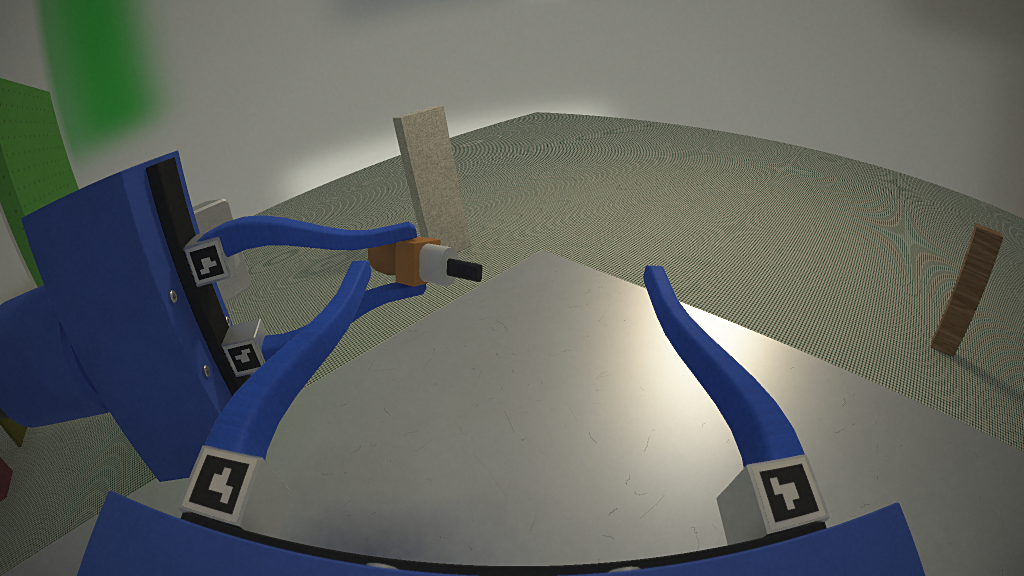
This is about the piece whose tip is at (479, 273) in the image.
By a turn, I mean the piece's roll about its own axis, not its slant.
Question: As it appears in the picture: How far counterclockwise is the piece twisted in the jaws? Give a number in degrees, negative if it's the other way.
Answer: -15.1
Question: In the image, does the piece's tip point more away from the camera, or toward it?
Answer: Toward
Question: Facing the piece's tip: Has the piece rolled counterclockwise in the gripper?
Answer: No
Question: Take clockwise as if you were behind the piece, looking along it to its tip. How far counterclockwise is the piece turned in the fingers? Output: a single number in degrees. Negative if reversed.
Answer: 15.1
